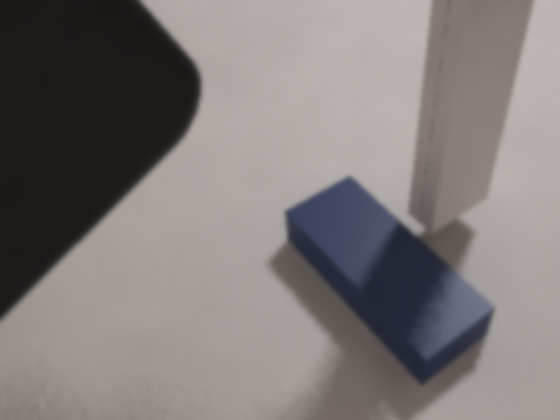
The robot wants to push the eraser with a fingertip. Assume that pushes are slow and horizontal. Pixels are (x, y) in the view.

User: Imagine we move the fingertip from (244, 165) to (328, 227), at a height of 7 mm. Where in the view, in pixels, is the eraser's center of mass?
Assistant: (382, 270)

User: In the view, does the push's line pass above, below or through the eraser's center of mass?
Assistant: Through it

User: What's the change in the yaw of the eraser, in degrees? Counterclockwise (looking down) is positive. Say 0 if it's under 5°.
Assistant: 0
